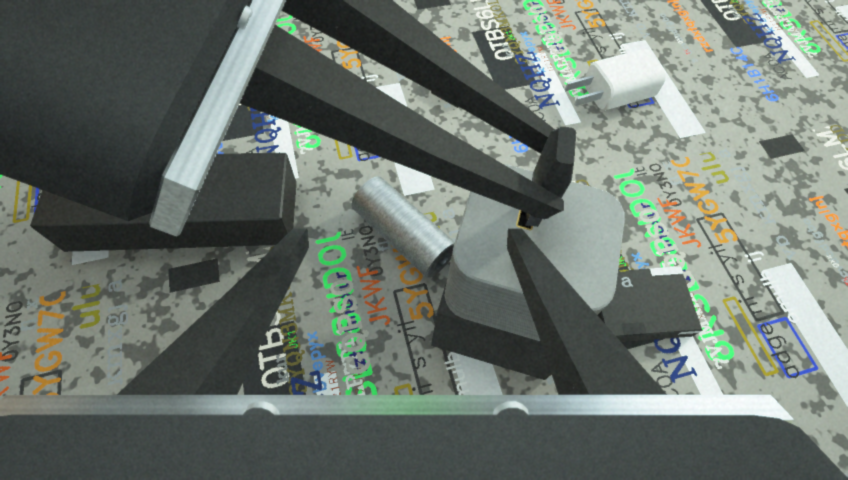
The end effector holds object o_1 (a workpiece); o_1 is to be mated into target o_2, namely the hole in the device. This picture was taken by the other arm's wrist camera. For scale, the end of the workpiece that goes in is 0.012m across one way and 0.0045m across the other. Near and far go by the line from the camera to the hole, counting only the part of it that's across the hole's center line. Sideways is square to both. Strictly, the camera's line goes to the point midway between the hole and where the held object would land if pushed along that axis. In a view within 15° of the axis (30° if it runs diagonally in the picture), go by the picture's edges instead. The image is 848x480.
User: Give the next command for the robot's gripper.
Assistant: Swing the workpiece's top 4° farther from the camera, pivoting on its tip. Twist it 7° clockwise, as seen from its top. Shift the workpiece 2 mm left. Then guide it straight in.
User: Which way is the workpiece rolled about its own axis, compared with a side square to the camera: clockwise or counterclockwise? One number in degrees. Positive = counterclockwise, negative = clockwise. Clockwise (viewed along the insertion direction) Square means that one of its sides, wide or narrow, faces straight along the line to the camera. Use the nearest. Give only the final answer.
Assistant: +18
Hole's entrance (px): (527, 212)
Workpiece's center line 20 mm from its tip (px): (547, 182)
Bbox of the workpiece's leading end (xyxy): [525, 194, 541, 227]
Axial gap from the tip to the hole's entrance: 2 mm
